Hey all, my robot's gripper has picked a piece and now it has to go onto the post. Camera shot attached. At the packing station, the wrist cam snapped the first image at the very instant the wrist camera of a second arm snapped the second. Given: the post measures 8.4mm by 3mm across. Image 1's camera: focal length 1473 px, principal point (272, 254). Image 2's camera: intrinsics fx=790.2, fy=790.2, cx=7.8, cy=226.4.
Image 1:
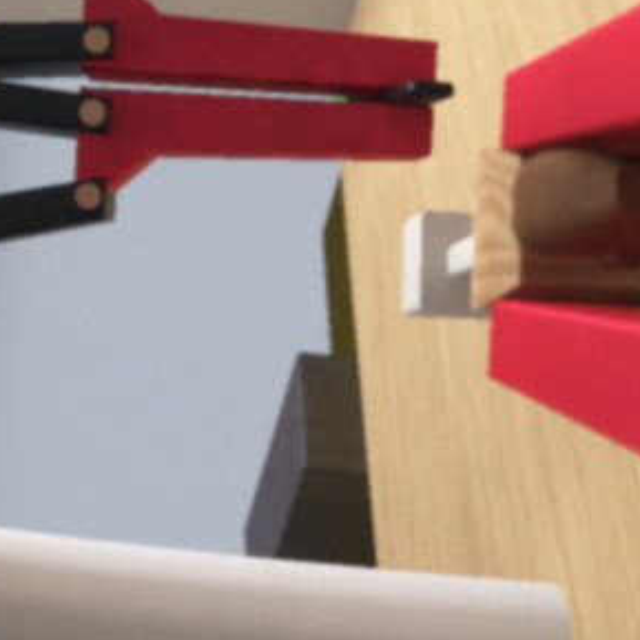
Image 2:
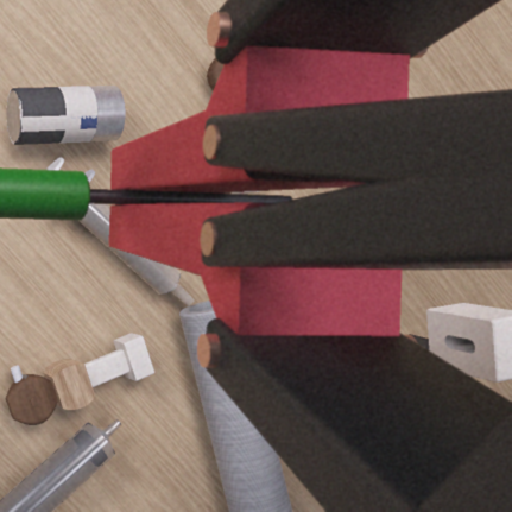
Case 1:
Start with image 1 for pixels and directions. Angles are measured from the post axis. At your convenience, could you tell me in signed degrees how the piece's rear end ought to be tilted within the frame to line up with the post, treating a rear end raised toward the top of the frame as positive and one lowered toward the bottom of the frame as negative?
-7.9°
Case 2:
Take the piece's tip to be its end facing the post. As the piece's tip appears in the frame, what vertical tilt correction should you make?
Tip tilted up
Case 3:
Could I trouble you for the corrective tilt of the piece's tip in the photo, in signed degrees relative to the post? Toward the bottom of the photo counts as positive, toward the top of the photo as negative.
-7.9°
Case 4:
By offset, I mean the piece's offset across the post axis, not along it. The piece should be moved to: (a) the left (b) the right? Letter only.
b
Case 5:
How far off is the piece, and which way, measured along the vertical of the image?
30 mm toward the bottom
